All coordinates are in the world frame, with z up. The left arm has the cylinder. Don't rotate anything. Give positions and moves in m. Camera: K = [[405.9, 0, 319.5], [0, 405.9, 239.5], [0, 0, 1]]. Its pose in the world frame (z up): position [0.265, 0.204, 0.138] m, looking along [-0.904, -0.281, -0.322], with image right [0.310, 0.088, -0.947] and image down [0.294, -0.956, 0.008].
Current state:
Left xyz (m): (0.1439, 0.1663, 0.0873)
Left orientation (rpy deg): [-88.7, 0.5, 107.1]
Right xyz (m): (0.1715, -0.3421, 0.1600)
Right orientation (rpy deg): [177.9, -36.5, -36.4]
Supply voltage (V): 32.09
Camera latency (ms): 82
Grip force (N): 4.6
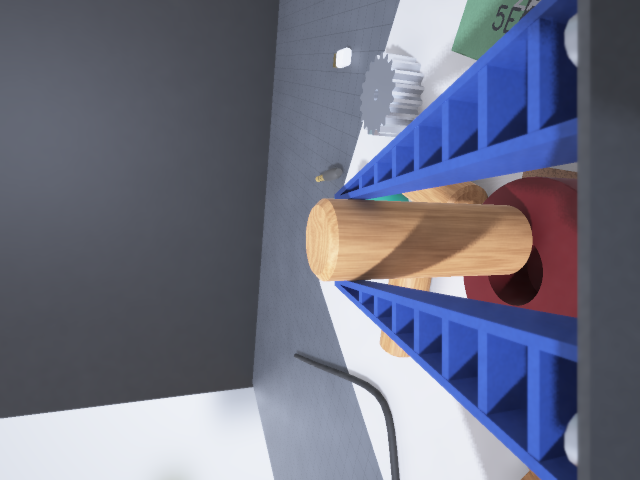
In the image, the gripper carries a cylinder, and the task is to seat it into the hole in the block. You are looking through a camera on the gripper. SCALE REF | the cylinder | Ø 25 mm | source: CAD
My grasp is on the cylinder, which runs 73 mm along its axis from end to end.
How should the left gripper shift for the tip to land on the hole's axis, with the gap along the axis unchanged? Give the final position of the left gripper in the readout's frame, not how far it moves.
(0.1455, 0.1554, 0.0873)
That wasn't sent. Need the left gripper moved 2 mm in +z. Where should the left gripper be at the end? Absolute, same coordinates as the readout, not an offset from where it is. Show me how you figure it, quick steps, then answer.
Now at (0.1439, 0.1663, 0.0873)
Move by (0.0000, 0.0000, 0.0020)
x: 0.1439 + 0.0000 = 0.1439
y: 0.1663 + 0.0000 = 0.1663
z: 0.0873 + 0.0020 = 0.0893
=> (0.1439, 0.1663, 0.0893)
